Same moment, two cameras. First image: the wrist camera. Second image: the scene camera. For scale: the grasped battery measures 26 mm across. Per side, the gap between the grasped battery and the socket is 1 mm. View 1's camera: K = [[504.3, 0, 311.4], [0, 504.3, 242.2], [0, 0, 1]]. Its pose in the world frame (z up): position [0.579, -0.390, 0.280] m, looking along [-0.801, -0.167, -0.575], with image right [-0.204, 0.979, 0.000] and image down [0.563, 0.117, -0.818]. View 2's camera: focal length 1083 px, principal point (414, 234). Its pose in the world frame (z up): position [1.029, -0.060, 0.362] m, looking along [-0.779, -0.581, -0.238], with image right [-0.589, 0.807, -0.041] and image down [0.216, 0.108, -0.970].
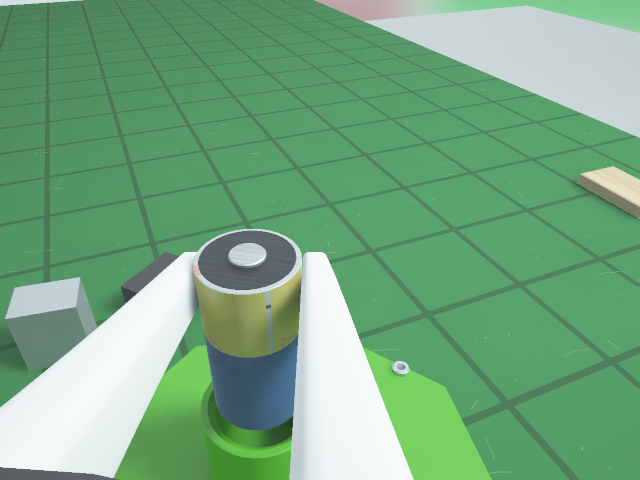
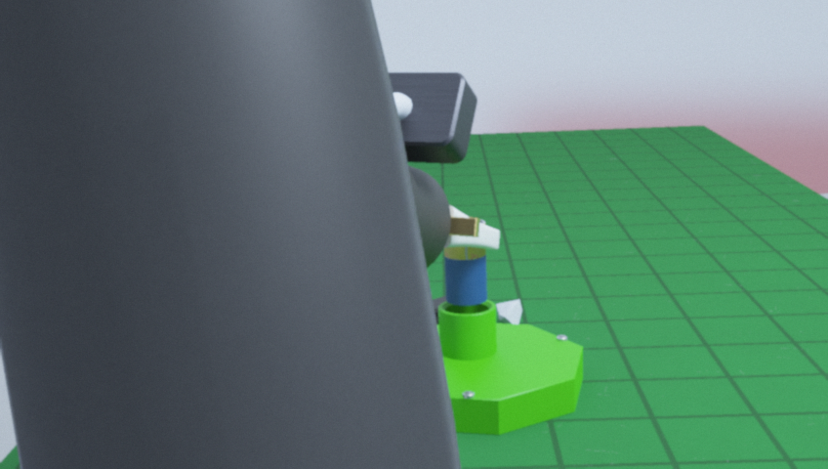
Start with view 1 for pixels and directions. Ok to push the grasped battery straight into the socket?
Yes. It's lined up and straight, so guide it straight in.
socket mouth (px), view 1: (261, 401)
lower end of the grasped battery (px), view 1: (259, 392)
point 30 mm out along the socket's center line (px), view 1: (254, 330)
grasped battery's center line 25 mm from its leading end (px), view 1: (254, 332)
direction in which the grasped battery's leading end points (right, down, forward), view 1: [0.00, 0.82, 0.58]
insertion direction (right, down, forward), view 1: [0.00, 0.82, 0.58]
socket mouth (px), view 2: (467, 306)
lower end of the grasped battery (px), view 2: (466, 299)
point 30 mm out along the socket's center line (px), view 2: (465, 260)
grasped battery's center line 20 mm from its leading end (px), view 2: (465, 269)
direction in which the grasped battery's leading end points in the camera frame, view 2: [0.04, 0.97, 0.24]
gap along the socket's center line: 0.0044 m
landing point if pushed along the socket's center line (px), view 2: (466, 306)
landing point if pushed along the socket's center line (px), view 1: (260, 402)
